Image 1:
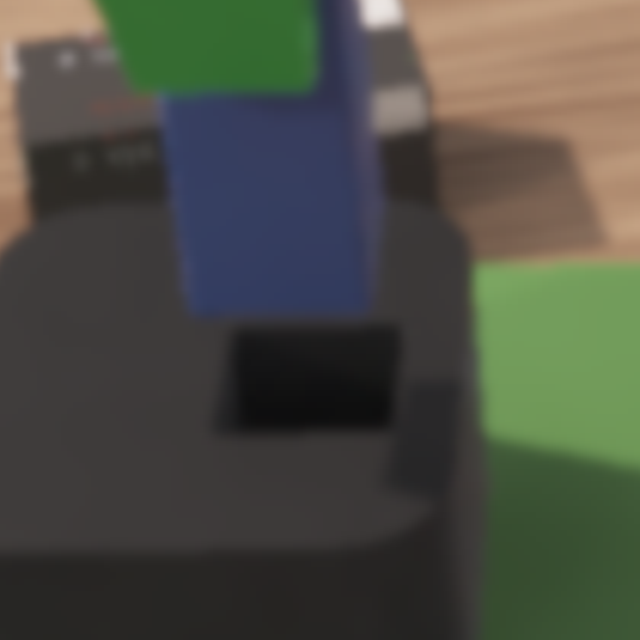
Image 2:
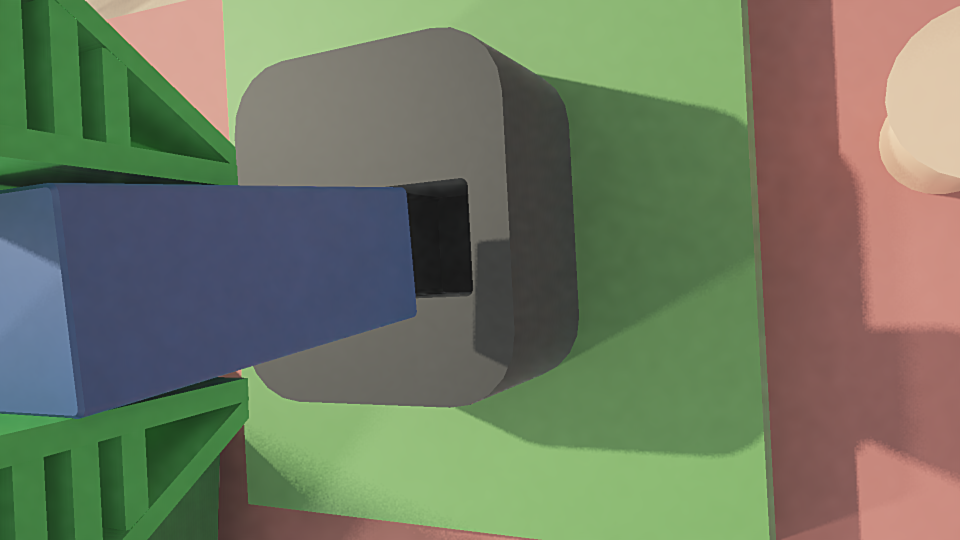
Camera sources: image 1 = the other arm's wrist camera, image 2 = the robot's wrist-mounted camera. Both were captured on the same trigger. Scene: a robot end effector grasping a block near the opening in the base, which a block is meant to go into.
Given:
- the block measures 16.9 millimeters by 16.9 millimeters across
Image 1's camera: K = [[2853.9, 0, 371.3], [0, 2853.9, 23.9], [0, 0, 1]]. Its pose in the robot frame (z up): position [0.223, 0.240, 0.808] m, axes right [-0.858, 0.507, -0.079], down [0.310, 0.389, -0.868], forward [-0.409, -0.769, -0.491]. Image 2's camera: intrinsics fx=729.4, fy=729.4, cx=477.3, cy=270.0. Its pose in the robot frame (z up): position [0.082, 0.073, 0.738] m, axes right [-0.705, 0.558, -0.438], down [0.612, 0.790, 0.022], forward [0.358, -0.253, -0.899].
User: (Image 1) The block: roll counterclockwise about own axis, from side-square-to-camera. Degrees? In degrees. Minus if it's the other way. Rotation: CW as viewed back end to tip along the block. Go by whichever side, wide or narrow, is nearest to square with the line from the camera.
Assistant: -10

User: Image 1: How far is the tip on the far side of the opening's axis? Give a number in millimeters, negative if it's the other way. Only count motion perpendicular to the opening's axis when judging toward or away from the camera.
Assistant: -2.2

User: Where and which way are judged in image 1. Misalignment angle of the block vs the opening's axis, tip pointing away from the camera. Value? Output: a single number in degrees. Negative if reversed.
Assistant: +4
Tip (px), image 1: [288, 259]
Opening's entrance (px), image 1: [309, 378]
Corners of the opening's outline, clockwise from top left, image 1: [231, 327], [405, 323], [392, 432], [208, 435]
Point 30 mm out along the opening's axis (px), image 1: [280, 116]
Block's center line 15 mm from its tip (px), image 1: [273, 130]
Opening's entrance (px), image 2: [419, 240]
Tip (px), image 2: [358, 255]
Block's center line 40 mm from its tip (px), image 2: [87, 292]
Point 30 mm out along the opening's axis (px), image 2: [287, 236]
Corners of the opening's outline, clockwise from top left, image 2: [368, 188], [467, 177], [473, 296], [374, 299]
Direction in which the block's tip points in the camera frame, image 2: [0.43, -0.10, 0.90]
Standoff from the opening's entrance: 15.6 mm
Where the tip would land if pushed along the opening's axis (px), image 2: [418, 255]
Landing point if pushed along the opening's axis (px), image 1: [304, 392]
